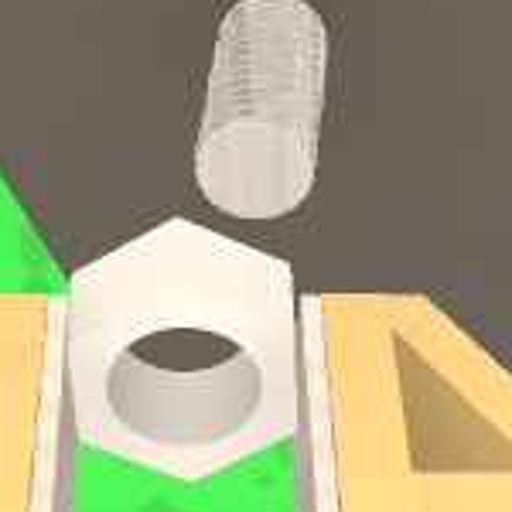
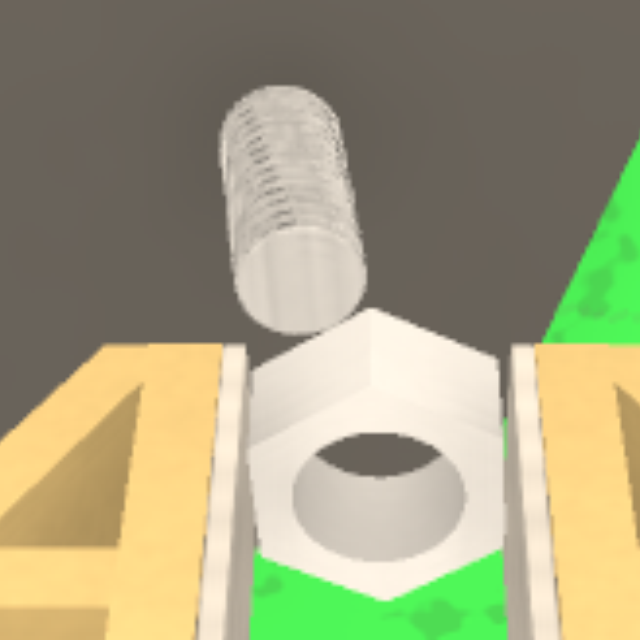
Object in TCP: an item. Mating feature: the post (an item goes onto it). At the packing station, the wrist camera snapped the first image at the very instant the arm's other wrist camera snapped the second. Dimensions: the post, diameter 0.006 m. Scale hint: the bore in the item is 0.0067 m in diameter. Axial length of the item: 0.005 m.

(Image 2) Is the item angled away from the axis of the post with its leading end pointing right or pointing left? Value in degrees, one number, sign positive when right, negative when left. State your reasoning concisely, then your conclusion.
Leading end at x=378, y=414
10 mm back along its center line: x=378, y=588
If it were straight, that would be at x=409, y=583
The difference has a component of 31.2 px left
At about 27.33 px/mm, that's 31.2 / 27.33 = 1.1 mm
Its rear end leans asin(1.1 / 10) = 6° that way, so its leading end points right
=> 6
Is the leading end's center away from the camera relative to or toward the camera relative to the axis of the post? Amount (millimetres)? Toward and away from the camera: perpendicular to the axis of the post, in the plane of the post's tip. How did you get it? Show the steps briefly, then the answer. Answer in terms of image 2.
Image 2: leading end at x=378, y=414, post at x=301, y=283
Image 1: leading end at x=184, y=314, post at x=253, y=172
Let g be the gap along the axis, d the offset away from image 2's camera, and s the offset to the right in image 2
s ≈ 2.3 mm
In image 2 it looks 5.6 mm out along the axis: 0.57 g + 0.82 d - 0.02 s = 5.6
In image 1 it looks 6.7 mm out along the axis: 0.57 g - 0.8 d + 0.18 s = 6.7
Solving: g = 10.5 mm, d = -0.4 mm
=> toward, 0.4 mm
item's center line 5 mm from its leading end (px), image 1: x=184, y=386
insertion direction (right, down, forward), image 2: [-0.11, -0.67, 0.74]
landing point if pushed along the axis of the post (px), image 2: x=351, y=267
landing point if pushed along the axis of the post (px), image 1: x=208, y=181
